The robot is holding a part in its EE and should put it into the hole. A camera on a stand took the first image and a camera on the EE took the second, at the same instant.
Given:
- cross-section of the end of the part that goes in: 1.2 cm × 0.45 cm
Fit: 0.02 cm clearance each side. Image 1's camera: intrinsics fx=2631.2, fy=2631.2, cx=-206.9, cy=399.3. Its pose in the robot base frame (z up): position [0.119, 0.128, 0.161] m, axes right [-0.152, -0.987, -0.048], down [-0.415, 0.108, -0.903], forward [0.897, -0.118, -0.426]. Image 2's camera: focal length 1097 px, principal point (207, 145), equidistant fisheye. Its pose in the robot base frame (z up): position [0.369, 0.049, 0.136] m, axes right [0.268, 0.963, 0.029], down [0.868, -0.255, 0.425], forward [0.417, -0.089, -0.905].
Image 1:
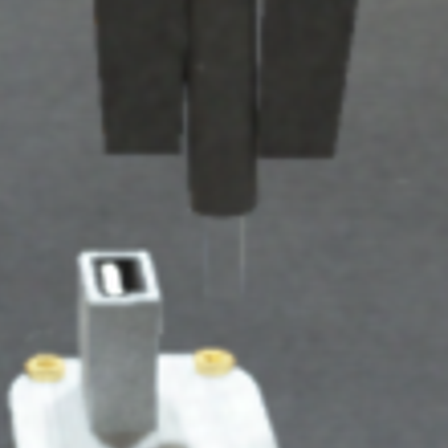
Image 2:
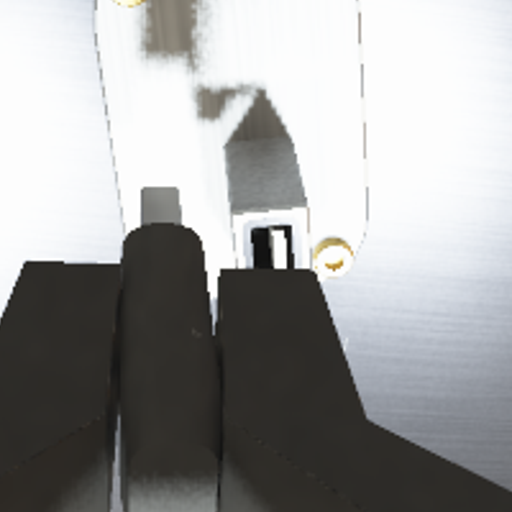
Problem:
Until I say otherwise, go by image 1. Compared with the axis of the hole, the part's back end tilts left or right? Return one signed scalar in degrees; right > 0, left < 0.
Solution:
-2
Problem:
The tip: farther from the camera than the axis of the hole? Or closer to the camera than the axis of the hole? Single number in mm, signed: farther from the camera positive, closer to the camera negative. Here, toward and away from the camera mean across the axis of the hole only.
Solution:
-6.6
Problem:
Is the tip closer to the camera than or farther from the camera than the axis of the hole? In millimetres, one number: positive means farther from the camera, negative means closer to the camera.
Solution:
-6.6
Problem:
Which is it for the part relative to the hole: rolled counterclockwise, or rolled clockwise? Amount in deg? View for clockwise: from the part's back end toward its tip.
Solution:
Clockwise, 8°
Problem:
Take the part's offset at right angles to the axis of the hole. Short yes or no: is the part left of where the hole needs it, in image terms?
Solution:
No
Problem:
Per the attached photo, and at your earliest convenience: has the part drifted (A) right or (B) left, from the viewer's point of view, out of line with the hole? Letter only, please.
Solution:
A
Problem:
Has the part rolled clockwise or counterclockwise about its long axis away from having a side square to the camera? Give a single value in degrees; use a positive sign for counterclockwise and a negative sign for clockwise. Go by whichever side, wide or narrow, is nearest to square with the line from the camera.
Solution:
-1
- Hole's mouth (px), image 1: (118, 275)
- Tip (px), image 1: (224, 280)
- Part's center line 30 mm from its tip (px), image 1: (222, 63)
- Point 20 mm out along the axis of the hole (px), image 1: (119, 135)
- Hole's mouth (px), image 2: (274, 269)
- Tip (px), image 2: (159, 231)
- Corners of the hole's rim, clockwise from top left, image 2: (250, 227), (291, 223), (297, 309), (257, 313)
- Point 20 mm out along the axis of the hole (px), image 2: (289, 367)
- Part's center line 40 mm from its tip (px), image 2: (170, 458)
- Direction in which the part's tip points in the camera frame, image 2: [-0.06, -0.42, 0.90]
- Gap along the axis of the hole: 2.1 mm
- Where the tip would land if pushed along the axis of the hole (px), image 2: (159, 222)
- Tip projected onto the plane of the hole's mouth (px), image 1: (224, 295)
